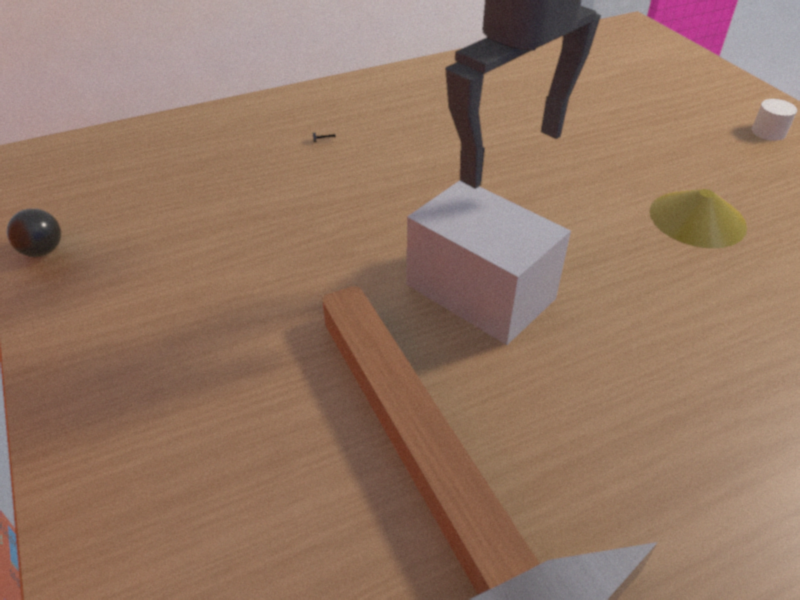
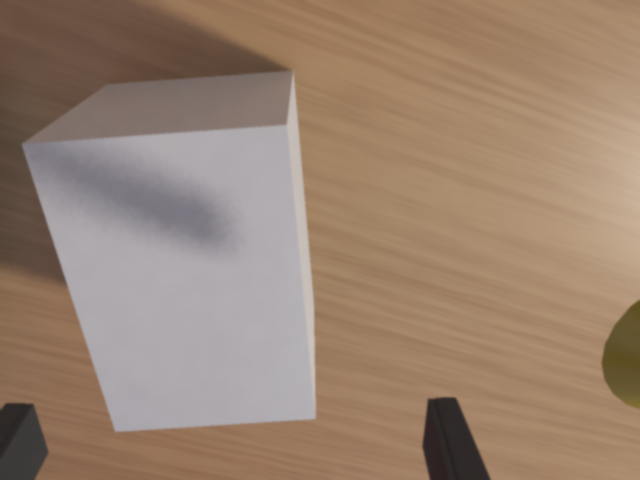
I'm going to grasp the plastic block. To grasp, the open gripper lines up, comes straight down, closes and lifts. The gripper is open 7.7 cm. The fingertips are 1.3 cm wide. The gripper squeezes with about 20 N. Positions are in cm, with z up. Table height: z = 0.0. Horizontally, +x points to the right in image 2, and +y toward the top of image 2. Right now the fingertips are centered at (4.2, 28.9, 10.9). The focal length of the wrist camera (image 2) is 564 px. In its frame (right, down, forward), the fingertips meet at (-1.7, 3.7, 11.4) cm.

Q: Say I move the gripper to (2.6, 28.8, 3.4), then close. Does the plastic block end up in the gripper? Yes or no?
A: Yes

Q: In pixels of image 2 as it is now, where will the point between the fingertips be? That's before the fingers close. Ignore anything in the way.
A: (211, 250)

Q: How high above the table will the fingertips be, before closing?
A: 3.4 cm

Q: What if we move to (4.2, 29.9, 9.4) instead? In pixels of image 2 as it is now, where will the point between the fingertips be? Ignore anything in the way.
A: (238, 337)

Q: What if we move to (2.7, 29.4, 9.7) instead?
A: (168, 363)

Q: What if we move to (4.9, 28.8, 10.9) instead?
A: (267, 427)

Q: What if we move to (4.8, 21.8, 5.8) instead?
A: (283, 464)

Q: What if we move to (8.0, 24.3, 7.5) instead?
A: (387, 448)

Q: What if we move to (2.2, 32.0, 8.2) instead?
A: (145, 227)
